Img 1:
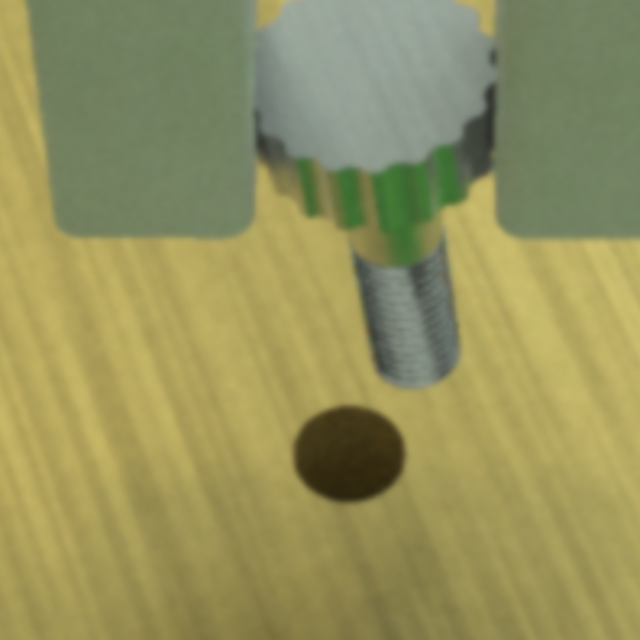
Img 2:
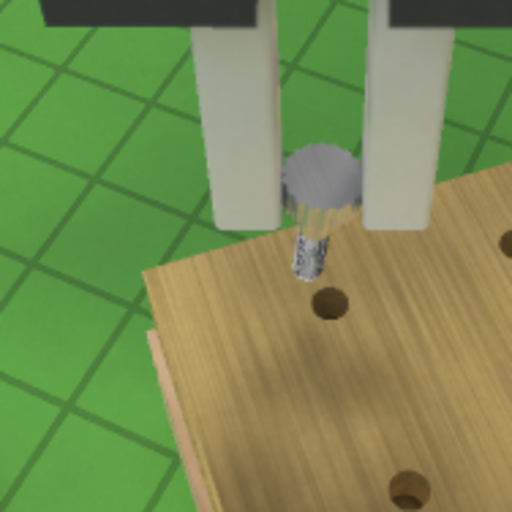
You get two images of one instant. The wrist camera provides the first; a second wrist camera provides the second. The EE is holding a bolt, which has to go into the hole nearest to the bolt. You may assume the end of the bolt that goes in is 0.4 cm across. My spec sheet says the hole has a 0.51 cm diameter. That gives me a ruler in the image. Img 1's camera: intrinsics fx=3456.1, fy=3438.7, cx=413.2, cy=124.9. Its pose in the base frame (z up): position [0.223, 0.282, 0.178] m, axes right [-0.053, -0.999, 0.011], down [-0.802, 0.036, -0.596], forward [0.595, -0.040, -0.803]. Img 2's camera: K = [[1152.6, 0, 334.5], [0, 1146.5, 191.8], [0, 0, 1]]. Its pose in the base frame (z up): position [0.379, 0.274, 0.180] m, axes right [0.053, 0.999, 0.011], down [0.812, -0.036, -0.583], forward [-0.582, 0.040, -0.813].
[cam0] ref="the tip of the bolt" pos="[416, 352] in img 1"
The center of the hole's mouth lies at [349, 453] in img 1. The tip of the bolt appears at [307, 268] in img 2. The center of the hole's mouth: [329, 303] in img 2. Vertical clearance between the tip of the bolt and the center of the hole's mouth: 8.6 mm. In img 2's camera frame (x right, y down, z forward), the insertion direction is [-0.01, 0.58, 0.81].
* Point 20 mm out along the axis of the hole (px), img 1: [347, 192]
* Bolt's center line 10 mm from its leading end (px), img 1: [394, 217]
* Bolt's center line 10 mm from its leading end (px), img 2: [315, 224]
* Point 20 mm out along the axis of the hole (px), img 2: [331, 218]
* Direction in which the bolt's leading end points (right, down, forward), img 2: [-0.11, 0.58, 0.81]
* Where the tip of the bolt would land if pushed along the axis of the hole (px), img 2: [308, 302]
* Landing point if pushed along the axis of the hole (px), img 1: [413, 457]

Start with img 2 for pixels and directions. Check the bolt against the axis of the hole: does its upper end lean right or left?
Right

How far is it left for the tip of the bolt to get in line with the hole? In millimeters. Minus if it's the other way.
-3

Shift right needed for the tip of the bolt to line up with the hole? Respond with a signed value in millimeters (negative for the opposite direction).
3
